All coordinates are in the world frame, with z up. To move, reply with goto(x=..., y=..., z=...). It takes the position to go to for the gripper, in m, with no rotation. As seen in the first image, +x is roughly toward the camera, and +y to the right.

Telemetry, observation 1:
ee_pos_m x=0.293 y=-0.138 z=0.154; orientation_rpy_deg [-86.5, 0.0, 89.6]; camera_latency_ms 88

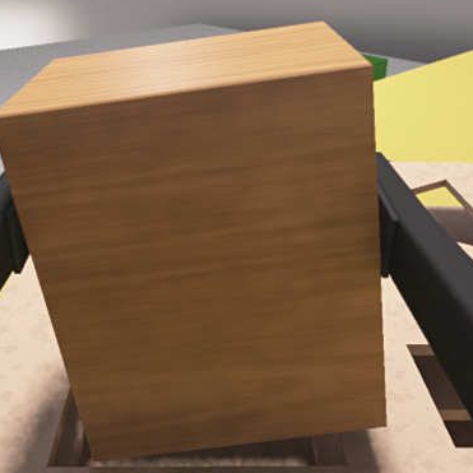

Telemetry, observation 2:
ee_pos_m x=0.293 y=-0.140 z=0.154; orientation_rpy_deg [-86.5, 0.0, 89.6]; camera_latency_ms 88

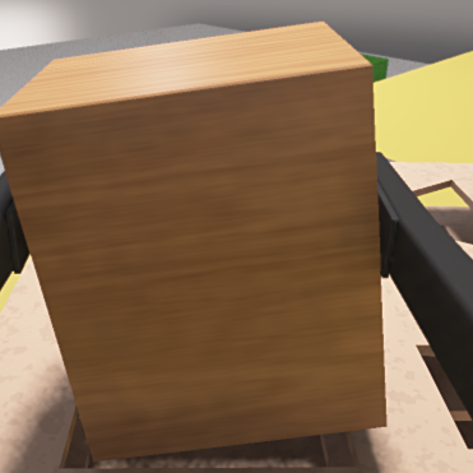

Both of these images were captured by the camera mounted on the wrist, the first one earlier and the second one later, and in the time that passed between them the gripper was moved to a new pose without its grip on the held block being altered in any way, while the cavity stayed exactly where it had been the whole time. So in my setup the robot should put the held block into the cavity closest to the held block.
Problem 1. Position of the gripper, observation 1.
x=0.293 y=-0.138 z=0.154
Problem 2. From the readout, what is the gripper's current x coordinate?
0.293
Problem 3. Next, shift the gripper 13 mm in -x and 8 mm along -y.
goto(x=0.280, y=-0.148, z=0.154)
